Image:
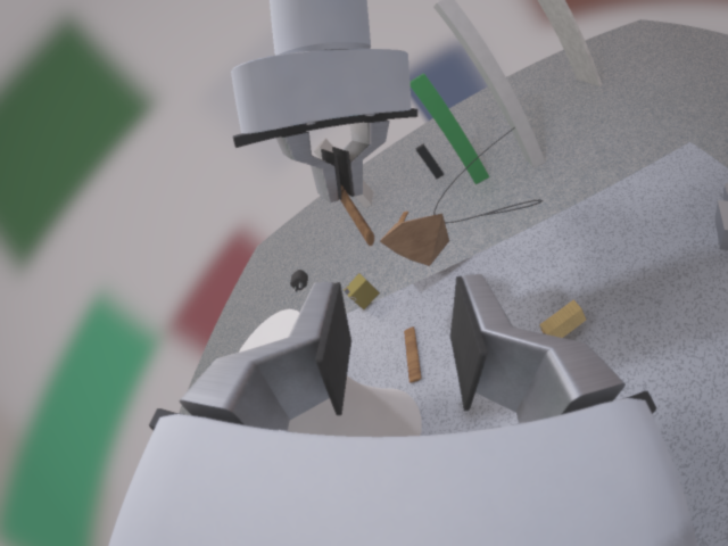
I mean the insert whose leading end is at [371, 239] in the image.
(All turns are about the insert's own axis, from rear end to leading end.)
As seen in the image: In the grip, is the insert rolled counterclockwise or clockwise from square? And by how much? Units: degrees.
11 degrees counterclockwise
